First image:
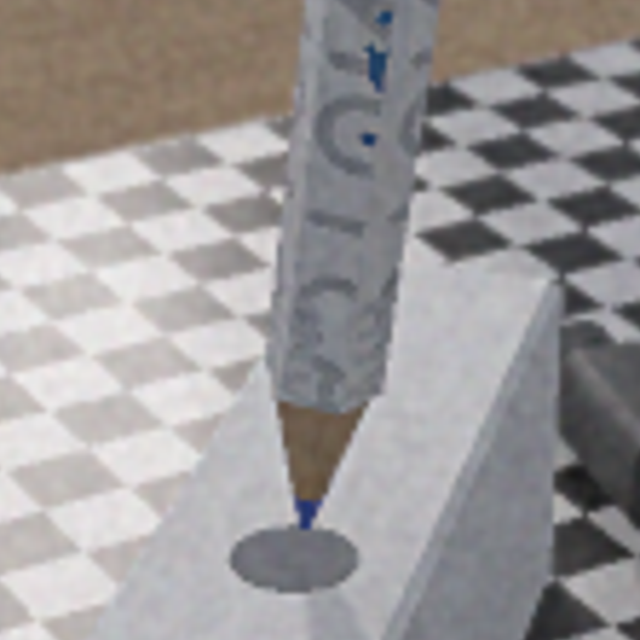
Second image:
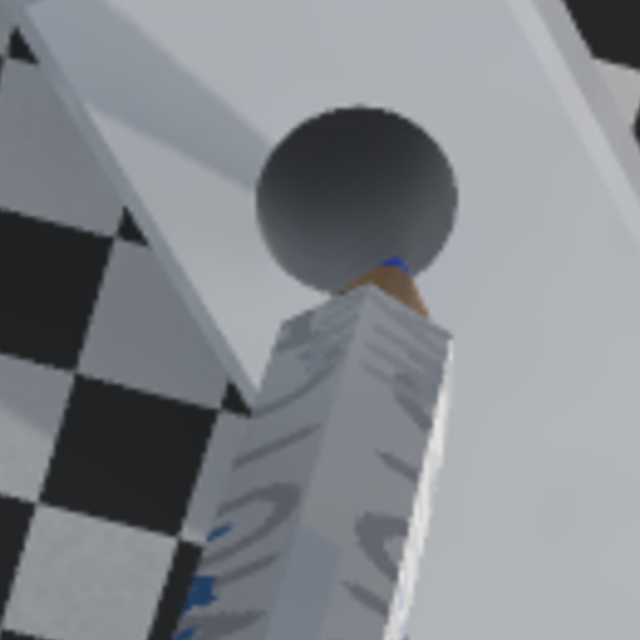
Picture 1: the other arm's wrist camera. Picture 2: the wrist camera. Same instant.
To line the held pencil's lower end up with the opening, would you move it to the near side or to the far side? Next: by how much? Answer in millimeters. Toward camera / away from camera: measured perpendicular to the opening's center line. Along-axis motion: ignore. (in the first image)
Near side, 4 mm
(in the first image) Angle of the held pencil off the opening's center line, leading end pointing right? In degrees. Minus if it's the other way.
-7
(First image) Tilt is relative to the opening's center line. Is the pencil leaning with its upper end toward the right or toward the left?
Its upper end is leaning toward the right.
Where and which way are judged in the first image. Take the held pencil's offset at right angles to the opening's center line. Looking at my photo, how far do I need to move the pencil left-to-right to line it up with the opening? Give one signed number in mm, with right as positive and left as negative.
-1 mm
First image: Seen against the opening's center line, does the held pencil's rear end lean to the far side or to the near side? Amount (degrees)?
Near side, 7°
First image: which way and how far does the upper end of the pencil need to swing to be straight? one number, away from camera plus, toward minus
+7°
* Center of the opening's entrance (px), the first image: (294, 558)
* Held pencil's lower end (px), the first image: (304, 526)
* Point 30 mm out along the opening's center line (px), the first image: (287, 225)
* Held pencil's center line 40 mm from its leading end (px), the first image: (359, 104)
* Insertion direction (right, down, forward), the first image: [-0.02, 0.80, 0.60]
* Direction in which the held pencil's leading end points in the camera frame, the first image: [-0.15, 0.72, 0.67]
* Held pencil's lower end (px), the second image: (395, 265)
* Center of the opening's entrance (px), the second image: (356, 203)
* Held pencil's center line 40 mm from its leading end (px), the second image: (303, 597)
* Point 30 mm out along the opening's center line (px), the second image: (391, 430)
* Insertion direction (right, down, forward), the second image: [0.00, -0.46, 0.89]
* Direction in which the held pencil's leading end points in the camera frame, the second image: [0.17, -0.46, 0.87]
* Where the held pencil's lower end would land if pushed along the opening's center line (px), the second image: (394, 260)
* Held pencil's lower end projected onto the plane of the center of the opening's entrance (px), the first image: (304, 534)
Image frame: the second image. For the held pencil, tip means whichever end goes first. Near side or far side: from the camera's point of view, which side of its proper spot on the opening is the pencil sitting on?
Far side
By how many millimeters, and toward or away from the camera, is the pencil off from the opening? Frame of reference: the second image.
4 mm away from the camera.
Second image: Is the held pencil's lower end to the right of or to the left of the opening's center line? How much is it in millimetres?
Right, 2 mm
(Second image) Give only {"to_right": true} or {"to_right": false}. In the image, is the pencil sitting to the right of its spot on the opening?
{"to_right": true}
